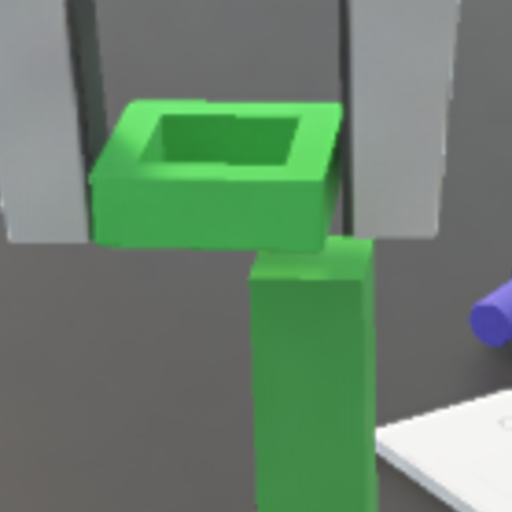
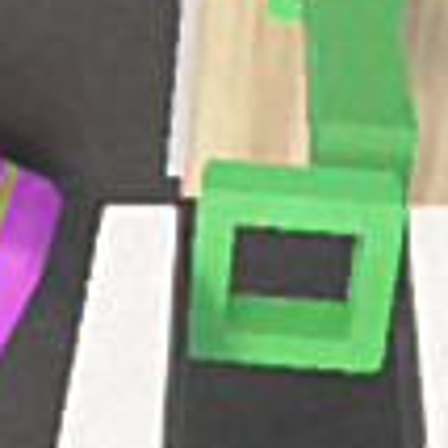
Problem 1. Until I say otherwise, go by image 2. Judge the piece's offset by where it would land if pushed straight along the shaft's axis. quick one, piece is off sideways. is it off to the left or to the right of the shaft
to the left

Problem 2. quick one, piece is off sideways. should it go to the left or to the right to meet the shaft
to the right

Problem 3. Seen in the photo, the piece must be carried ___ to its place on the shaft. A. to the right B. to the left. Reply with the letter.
A

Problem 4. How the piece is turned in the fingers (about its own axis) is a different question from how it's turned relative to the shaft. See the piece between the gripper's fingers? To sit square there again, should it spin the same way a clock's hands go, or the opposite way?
It should spin the opposite way to a clock's hands, by 6°.

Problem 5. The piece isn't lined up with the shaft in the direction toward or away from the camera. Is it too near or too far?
Too far
